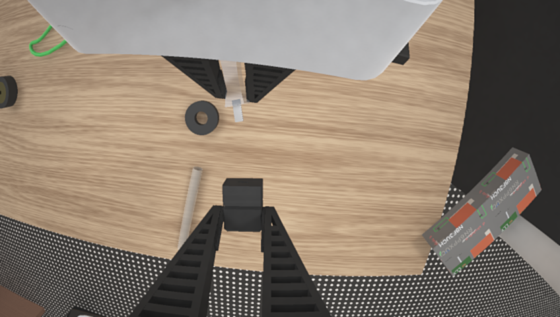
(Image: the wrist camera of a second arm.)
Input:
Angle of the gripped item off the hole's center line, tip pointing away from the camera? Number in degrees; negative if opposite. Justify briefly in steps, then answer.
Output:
If it were straight, the gripped item would be seen about 87° from end-on
It's seen about 90° from end-on
Its back end leans 90 - 87 = 3° away from the camera, so its tip points toward the camera
Answer: -3
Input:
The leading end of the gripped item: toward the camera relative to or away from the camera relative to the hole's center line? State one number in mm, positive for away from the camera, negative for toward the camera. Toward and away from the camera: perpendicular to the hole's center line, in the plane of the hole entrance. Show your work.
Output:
Tip at (239, 121), hole at (243, 181)
Gap along the axis ≈ 28.4 mm
Pushed straight in, it lands at (240, 173)
Its miss has a component of 8.2 px away from the camera
Scale that way ≈ 0.48 px/mm
Offset = 8.2 / 0.48 = 17.1 mm
Answer: 17.1
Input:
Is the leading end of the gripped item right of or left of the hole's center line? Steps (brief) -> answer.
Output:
Tip at (239, 121), hole at (243, 181)
Gap along the axis ≈ 28.4 mm
Pushed straight in, it lands at (240, 173)
Its miss has a component of 2.9 px left
Scale that way ≈ 1.92 px/mm
Offset = 2.9 / 1.92 = 1.5 mm
Answer: left
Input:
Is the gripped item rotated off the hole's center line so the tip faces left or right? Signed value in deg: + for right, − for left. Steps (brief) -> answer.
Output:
Tip at (239, 121)
30 mm back along its center line: (231, 66)
If it were straight, that would be at (240, 65)
The difference has a component of 8.8 px left
At about 1.88 px/mm, that's 8.8 / 1.88 = 4.7 mm
Its back end leans asin(4.7 / 30) = 9° that way, so its tip points right
Answer: 9
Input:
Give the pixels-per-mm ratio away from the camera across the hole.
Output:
0.5
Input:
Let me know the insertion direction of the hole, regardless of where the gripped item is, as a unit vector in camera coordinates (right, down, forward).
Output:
[-0.01, 0.98, 0.18]
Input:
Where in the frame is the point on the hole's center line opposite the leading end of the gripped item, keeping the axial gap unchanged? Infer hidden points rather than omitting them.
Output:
(242, 123)
